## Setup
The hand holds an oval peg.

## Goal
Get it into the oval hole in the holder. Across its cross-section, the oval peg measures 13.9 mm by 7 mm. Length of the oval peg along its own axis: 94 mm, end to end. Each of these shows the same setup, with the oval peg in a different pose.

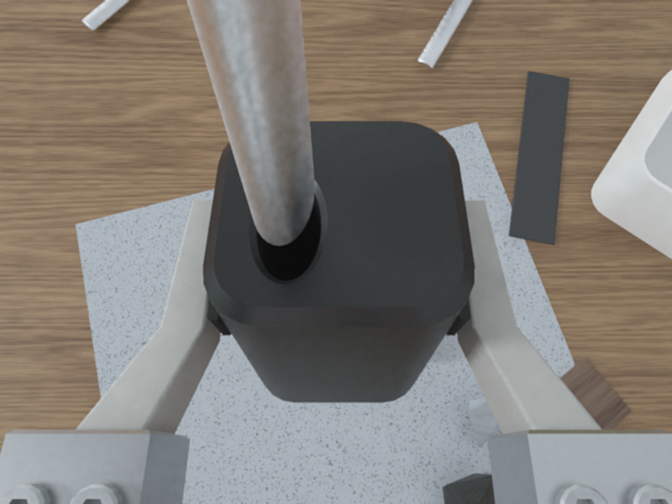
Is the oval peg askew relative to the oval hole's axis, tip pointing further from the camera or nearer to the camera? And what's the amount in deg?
0°

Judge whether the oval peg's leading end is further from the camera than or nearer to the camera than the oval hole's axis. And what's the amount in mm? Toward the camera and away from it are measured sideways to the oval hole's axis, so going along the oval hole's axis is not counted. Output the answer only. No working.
0.0 mm

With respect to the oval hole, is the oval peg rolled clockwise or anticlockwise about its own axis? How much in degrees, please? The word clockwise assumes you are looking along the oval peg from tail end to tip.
0°

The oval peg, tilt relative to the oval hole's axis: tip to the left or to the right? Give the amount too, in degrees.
0°

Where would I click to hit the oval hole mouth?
x=288, y=223

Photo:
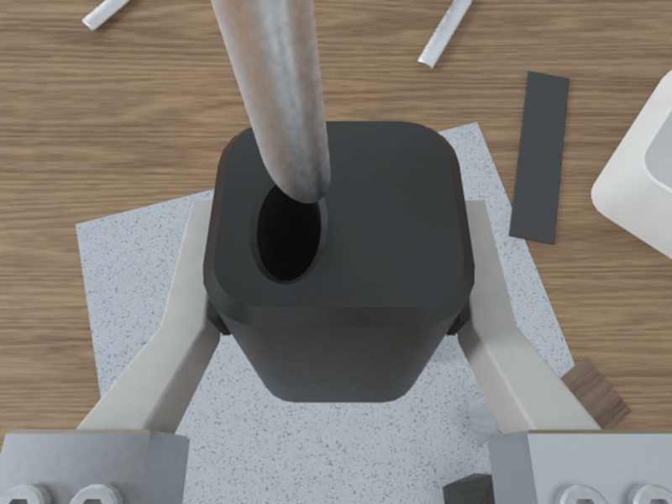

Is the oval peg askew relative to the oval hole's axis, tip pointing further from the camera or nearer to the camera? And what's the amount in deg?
Further, 3°

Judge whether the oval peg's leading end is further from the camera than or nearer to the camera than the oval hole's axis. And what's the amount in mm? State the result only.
Further, 3.9 mm

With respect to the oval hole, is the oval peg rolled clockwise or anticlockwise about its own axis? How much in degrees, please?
Anticlockwise, 22°

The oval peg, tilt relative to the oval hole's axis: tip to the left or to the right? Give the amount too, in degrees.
Right, 3°

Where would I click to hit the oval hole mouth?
x=288, y=223

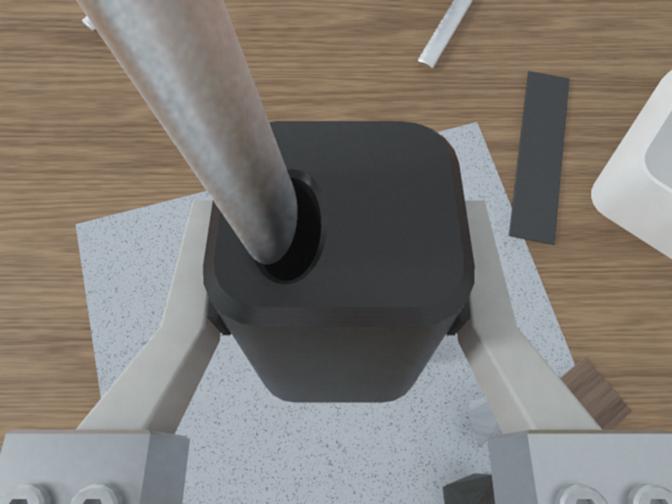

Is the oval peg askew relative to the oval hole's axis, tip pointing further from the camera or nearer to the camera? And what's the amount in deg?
Further, 1°

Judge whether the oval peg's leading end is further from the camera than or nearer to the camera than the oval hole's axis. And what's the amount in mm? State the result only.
Further, 0.6 mm

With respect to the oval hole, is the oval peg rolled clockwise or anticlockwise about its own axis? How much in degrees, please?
Anticlockwise, 5°

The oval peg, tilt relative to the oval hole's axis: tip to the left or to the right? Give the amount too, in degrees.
Right, 7°

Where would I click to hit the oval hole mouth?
x=288, y=223

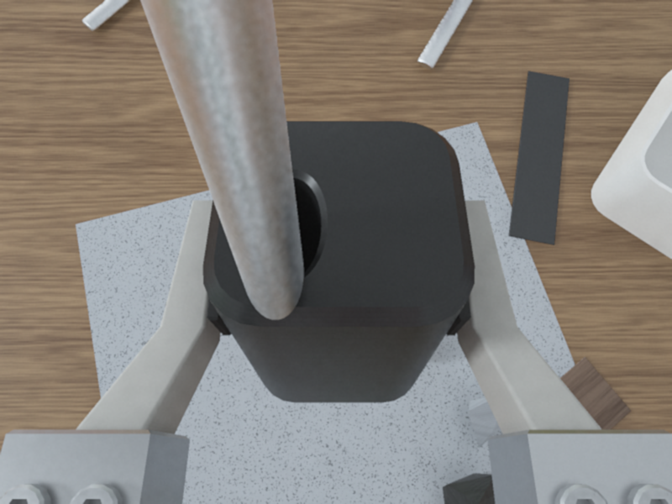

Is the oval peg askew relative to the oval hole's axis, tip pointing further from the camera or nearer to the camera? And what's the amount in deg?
Nearer, 3°

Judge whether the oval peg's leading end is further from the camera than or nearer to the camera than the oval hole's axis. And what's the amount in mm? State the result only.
Nearer, 5.8 mm

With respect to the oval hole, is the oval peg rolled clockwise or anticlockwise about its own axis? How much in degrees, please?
Anticlockwise, 9°

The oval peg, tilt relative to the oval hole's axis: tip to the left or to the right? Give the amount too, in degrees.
Left, 1°

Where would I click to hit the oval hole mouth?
x=288, y=223
